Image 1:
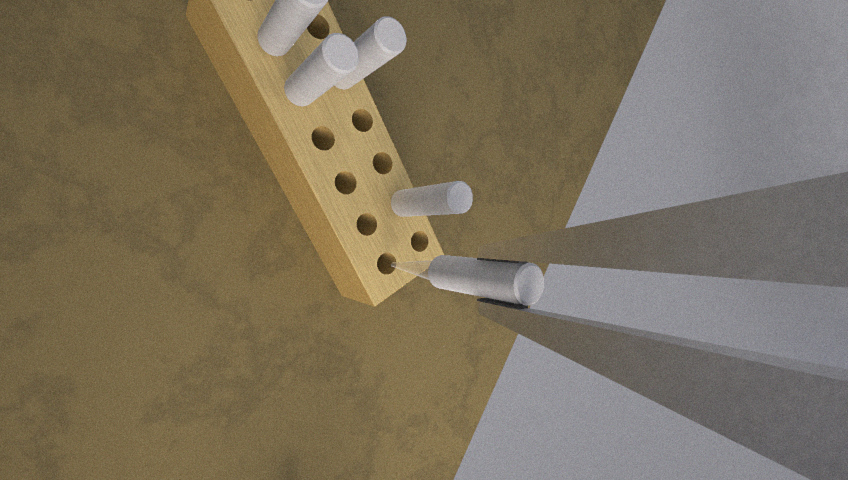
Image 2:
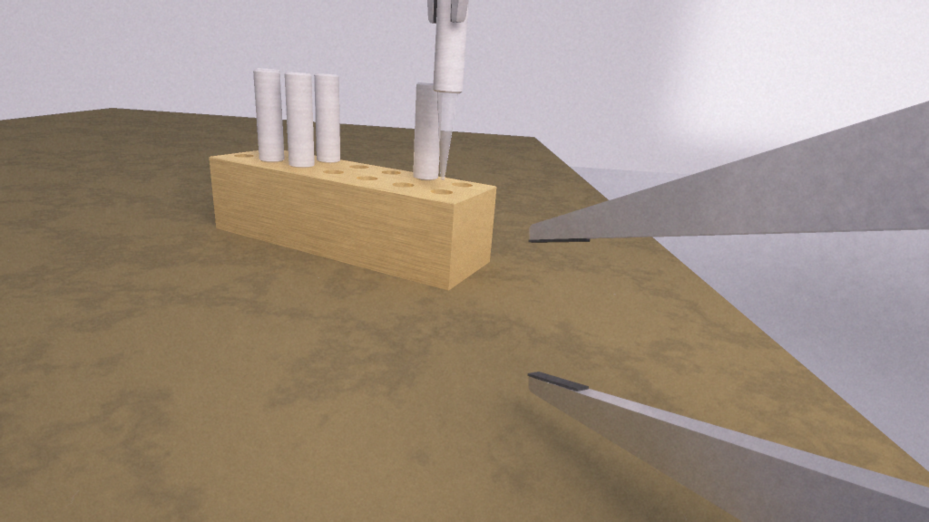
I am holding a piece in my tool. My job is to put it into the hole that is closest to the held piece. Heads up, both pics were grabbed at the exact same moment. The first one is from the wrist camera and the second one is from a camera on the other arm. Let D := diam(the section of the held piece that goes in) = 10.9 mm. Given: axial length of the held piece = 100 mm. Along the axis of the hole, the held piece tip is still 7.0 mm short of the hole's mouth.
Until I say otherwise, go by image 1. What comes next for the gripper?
It's lined up and straight, so slide it straight in.
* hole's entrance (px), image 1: (386, 263)
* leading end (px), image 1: (392, 264)
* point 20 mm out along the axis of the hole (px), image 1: (404, 266)
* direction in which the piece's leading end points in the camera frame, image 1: [-0.55, -0.02, 0.84]
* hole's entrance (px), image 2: (441, 191)
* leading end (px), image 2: (442, 179)
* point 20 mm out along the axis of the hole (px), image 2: (443, 155)
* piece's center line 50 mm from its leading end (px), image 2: (448, 82)
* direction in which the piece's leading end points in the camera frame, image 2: [-0.07, 0.94, 0.35]
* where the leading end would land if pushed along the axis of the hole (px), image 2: (441, 191)
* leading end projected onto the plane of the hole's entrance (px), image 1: (386, 263)
